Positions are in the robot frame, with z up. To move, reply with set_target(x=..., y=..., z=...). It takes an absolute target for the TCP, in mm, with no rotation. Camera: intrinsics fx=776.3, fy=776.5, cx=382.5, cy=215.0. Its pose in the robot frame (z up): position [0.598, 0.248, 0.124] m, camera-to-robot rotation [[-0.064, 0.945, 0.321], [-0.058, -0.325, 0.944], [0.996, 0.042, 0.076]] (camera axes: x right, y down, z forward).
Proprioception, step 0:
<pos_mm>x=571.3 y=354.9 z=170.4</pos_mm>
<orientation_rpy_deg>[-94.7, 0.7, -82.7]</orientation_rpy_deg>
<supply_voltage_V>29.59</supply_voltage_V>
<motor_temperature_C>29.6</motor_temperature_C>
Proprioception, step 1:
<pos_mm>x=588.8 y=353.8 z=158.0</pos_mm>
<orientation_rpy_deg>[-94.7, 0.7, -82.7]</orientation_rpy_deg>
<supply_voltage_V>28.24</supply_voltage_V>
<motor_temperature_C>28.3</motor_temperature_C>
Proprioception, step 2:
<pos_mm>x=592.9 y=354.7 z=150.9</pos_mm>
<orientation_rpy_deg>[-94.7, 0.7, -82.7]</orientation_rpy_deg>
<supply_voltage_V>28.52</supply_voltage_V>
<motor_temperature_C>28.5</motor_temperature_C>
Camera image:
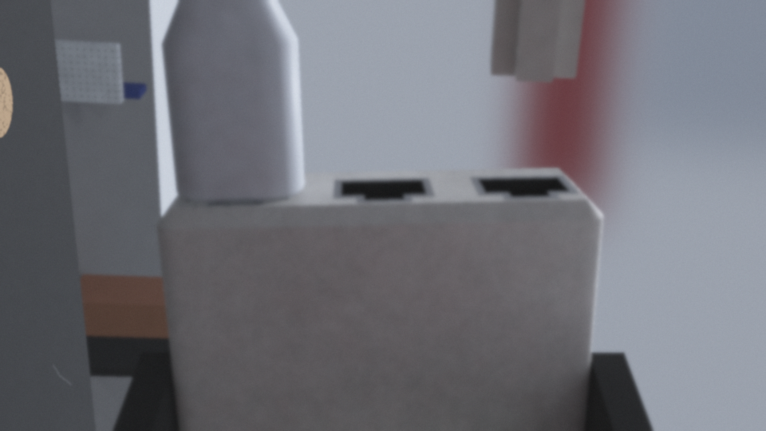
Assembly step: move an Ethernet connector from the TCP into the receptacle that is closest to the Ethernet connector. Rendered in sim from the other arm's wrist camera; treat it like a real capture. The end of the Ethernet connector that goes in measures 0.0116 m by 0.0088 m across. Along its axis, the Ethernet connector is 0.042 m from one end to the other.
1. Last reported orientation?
[-94.7, 0.7, -82.7]

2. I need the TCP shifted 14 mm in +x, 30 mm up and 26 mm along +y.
set_target(x=606.9, y=380.7, z=180.9)
